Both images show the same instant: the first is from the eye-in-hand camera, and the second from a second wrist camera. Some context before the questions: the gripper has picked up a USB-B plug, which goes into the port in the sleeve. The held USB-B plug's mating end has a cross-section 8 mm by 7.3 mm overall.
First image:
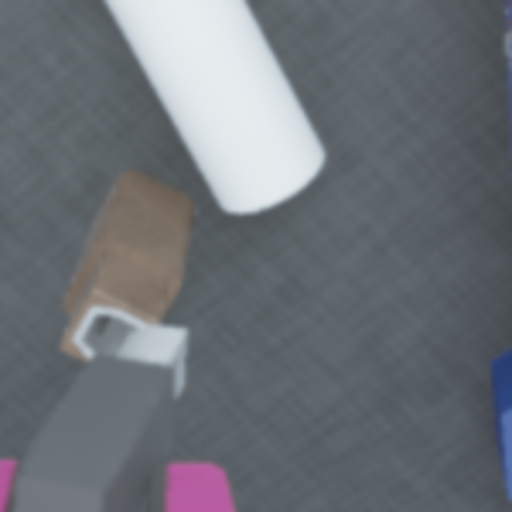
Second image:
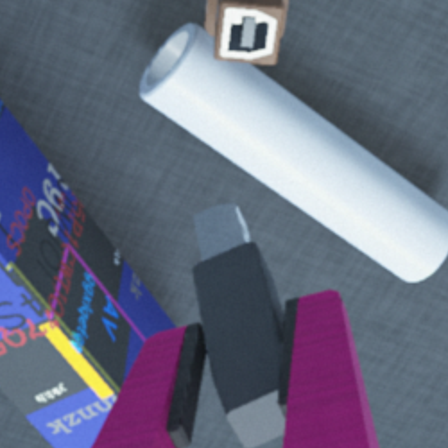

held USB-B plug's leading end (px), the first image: (159, 353)
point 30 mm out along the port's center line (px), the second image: (250, 122)
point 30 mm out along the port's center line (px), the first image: (73, 458)
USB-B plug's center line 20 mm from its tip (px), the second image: (241, 310)
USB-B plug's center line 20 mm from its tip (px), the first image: (113, 429)
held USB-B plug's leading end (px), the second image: (220, 221)
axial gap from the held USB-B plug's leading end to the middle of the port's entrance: 0.0295 m
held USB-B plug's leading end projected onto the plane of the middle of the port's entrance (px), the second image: (223, 124)
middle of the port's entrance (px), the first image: (109, 336)
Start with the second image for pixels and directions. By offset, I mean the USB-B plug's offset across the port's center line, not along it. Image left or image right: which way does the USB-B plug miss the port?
Image left
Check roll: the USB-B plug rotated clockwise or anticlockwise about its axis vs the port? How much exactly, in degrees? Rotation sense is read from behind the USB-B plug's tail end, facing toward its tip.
26.2 degrees anticlockwise
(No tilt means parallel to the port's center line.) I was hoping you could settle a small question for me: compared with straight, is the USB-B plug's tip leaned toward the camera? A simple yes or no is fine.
Yes
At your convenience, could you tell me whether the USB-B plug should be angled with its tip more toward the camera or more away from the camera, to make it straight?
Away
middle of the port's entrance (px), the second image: (248, 34)
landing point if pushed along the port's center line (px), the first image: (182, 244)
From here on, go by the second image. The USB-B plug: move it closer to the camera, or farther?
Closer
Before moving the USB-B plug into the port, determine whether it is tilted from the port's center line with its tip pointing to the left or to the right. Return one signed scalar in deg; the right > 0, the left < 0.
-10.4
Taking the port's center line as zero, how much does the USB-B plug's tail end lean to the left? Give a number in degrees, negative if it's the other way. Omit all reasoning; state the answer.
-10.4
